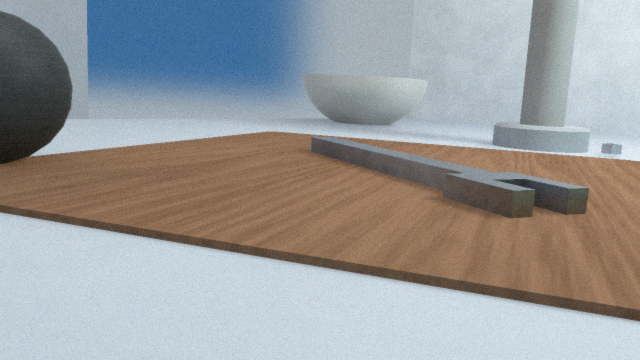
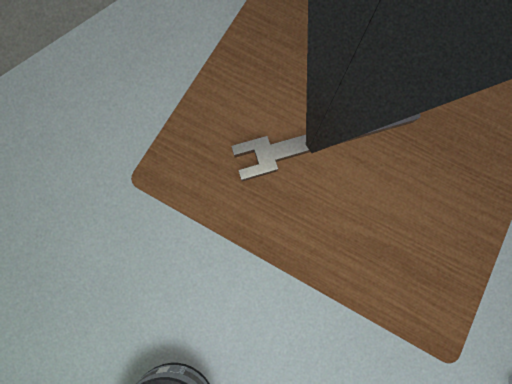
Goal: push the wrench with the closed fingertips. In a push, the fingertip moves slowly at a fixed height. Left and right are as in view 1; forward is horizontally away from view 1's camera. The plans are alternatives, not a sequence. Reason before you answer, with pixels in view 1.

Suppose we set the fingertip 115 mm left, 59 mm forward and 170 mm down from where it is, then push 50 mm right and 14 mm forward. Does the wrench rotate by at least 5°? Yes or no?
Center of mass: (410, 166)
Path: (333, 156) to (416, 157)
Looking along the push, its line passes 33 mm left of the center of mass.
Pushing on the left turns it clockwise.
Answer: Yes

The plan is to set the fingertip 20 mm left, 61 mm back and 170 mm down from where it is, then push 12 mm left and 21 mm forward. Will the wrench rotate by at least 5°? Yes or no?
Center of mass: (410, 166)
Path: (606, 210) to (550, 198)
The line of the push goes through the center of mass.
That leaves almost no lever to turn it.
Answer: No

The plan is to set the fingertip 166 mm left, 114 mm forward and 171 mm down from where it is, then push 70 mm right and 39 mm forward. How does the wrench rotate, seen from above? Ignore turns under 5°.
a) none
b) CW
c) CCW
Center of mass: (410, 166)
Path: (254, 145) to (356, 144)
Looking along the push, its line passes 112 mm left of the center of mass.
Pushing on the left turns it clockwise.
Answer: b

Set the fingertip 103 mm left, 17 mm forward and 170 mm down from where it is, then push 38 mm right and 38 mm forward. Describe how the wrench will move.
Center of mass: (410, 166)
Path: (359, 168) to (421, 162)
Looking along the push, its line passes 7 mm left of the center of mass.
Pushing on the left turns it clockwise.
Answer: It slides, and turns clockwise by about 10° (seen from above).

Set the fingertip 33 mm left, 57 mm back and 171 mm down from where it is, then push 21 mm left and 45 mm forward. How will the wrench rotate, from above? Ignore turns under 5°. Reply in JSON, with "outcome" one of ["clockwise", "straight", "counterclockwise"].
Center of mass: (410, 166)
Path: (566, 208) to (475, 185)
The line of the push goes through the center of mass.
That leaves almost no lever to turn it.
Answer: {"outcome": "straight"}
